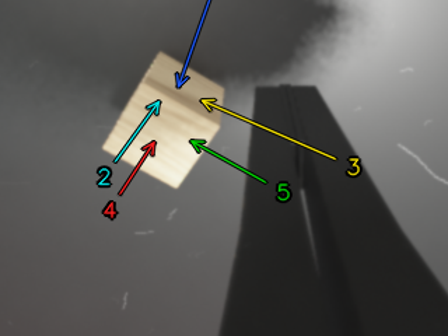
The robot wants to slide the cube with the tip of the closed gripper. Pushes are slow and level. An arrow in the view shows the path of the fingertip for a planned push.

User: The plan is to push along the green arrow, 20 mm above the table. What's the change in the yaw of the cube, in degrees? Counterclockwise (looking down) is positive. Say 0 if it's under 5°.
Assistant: 0
